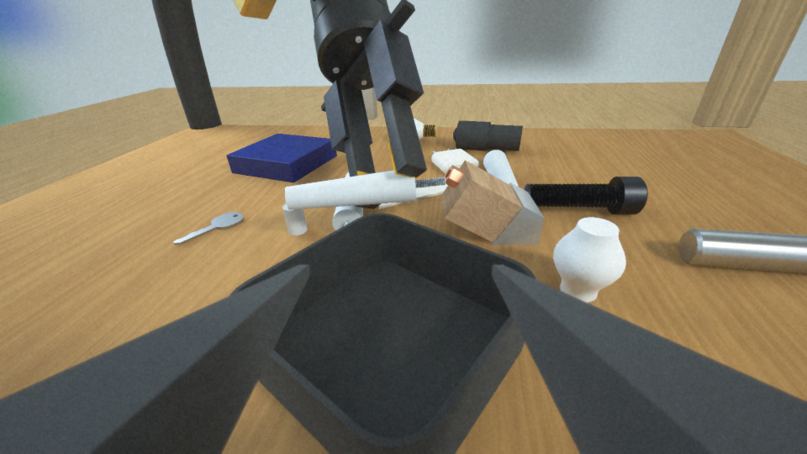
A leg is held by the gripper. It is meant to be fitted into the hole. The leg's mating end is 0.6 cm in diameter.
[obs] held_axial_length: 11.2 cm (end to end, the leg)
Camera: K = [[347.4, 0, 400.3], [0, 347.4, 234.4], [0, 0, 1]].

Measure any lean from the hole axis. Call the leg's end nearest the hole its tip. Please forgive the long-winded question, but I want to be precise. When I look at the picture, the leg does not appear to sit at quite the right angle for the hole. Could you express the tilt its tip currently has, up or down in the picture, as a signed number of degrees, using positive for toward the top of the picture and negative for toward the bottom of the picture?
+33°
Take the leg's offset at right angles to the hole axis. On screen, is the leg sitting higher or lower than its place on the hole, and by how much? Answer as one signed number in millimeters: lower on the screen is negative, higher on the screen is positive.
-6 mm
